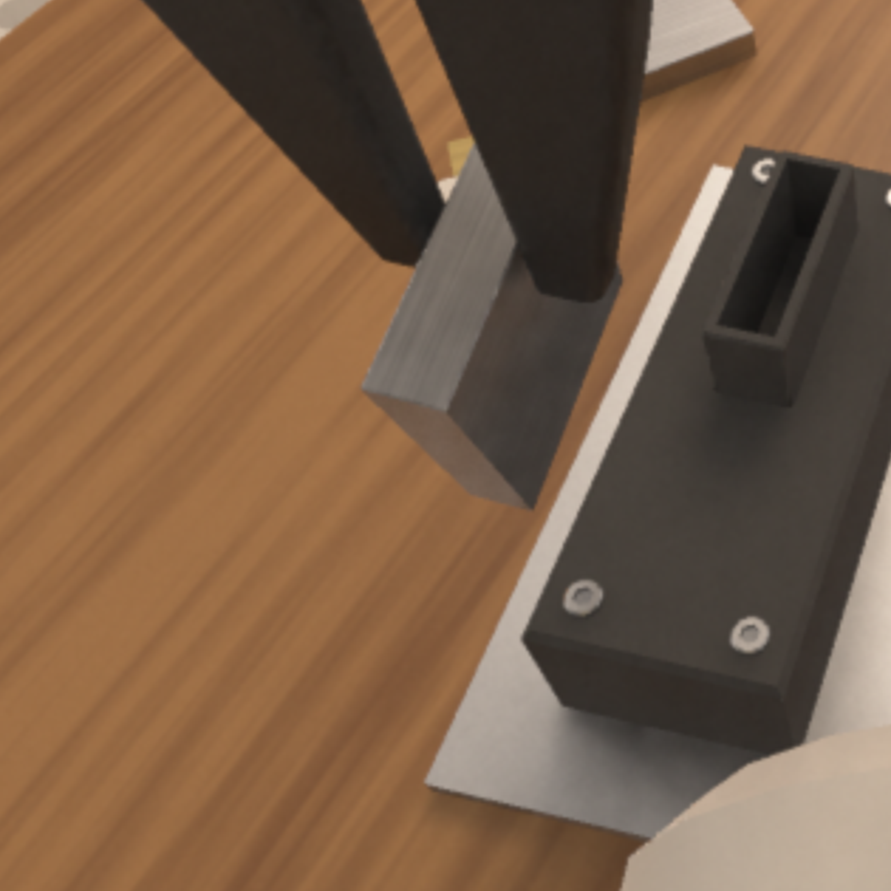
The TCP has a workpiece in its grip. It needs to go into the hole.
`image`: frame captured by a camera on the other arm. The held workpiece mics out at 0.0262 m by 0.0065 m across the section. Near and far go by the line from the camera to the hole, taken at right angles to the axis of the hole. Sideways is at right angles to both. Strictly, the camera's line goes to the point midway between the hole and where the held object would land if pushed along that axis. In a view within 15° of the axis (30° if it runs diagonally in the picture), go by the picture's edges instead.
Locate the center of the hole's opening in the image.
(781, 243)
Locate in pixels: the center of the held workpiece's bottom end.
(550, 384)
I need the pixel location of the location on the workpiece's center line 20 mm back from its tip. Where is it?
(519, 327)
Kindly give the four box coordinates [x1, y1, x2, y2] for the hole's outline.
[716, 158, 840, 337]
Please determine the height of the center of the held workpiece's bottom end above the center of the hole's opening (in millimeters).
11.0
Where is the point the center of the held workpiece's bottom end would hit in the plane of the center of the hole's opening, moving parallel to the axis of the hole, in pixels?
(571, 435)
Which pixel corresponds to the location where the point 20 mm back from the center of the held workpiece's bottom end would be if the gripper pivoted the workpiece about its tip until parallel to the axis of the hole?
(504, 275)
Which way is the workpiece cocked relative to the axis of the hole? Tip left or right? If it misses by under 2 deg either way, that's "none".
none
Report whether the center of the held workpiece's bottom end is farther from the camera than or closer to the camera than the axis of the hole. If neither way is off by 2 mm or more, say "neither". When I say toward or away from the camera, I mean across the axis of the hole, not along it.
closer
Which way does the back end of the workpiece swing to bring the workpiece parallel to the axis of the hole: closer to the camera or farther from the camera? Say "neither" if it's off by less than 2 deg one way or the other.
farther
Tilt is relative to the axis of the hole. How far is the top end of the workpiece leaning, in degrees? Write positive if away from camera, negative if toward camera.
-17°
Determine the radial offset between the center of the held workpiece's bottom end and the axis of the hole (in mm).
34.4
